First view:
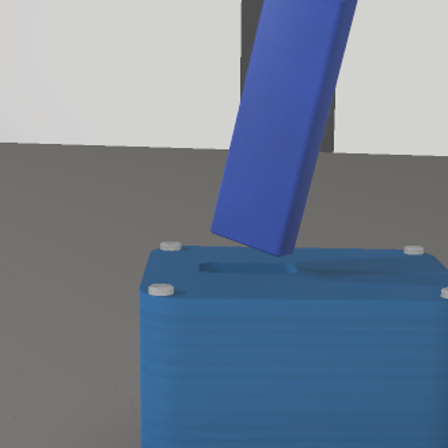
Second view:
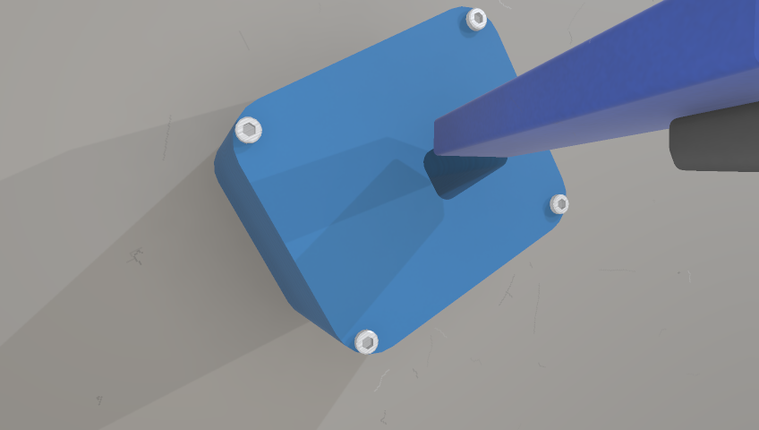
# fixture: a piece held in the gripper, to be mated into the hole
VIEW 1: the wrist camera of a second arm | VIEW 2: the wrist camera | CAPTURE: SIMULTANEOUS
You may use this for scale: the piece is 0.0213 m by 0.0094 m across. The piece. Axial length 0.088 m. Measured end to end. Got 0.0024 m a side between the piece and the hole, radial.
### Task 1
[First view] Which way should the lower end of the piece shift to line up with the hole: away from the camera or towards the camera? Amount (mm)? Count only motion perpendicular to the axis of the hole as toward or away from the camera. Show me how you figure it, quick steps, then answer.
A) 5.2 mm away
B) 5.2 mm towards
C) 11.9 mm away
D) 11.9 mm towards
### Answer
The first view: tip at (251,243), hole at (248,267)
The second view: tip at (473,138), hole at (467,158)
Let g be the gap along the axis, d the offset away from the first view's camera, and s the offset to the right in the first view
s ≈ 0.8 mm
In the first view it looks 6.5 mm out along the axis: 0.98 g + 0.2 d = 6.5
In the second view it looks -4.8 mm across the axis (down is positive): 0.97 d + 0.25 s = -4.8
Solving: g = 7.7 mm, d = -5.2 mm
Answer: A
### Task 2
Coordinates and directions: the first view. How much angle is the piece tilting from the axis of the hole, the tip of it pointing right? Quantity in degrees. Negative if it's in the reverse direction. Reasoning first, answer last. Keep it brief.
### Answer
Tip at (251,243)
50 mm back along its center line: (297,54)
If it were straight, that would be at (254,47)
The difference has a component of 43.1 px right
At about 4.0 px/mm, that's 43.1 / 4.0 = 10.8 mm
Its tail end leans asin(10.8 / 50) = 12° that way, so its tip points left
Answer: -12
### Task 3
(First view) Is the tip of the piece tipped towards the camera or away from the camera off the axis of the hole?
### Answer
away
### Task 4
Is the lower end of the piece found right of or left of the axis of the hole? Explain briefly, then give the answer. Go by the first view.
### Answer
Tip at (251,243), hole at (248,267)
Gap along the axis ≈ 7.7 mm
Pushed straight in, it lands at (251,271)
Its miss has a component of 3.1 px right
Scale that way ≈ 3.78 px/mm
Offset = 3.1 / 3.78 = 0.8 mm
Answer: right
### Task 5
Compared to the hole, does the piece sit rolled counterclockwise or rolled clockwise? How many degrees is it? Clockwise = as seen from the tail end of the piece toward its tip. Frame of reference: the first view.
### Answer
clockwise, 29 deg
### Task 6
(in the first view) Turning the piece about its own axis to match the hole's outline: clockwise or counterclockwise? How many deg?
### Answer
counterclockwise, 29 deg
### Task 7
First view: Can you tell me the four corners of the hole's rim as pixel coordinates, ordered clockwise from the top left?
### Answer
(199,262), (295,263), (298,273), (198,272)
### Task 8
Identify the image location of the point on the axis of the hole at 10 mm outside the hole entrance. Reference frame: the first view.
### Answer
(248,231)
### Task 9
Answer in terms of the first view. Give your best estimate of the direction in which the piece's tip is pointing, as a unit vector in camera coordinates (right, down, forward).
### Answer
[-0.26, 0.93, 0.27]
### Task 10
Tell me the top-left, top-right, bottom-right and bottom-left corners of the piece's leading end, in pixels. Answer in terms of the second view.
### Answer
(435,120), (510,122), (510,155), (434,153)
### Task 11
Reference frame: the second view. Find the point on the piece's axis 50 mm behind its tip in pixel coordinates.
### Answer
(590,101)
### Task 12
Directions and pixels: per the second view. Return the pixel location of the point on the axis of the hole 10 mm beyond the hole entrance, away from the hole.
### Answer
(488,154)
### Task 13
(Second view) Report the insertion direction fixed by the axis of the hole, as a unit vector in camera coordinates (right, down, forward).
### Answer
[-0.38, 0.01, 0.93]
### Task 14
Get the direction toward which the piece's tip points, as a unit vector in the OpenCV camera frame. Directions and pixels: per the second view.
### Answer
[-0.17, -0.04, 0.98]
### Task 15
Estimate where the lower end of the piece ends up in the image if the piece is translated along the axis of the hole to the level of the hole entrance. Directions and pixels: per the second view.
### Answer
(457,142)
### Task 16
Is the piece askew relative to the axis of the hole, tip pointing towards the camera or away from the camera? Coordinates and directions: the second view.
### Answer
away
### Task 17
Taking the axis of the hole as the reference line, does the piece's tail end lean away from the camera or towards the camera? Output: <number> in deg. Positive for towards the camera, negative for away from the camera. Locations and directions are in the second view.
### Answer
13
